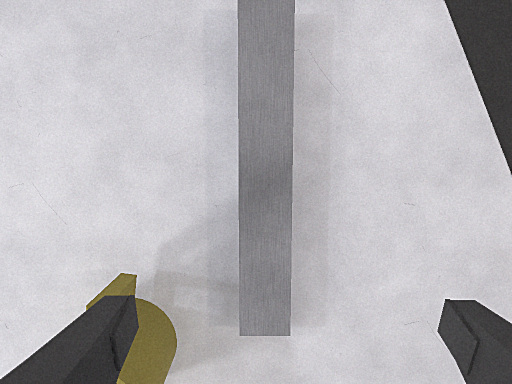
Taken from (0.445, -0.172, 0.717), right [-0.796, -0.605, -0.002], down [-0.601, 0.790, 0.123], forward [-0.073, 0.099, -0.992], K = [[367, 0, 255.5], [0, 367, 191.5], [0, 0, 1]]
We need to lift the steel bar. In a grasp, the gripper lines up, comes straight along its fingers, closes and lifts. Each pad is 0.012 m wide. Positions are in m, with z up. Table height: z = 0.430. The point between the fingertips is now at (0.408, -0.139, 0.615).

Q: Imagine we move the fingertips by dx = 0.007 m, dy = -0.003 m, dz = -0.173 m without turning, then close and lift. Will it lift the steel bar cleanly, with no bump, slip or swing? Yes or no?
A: No

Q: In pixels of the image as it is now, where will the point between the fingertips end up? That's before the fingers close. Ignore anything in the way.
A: (264, 201)

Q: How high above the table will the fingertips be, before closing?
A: 0.012 m
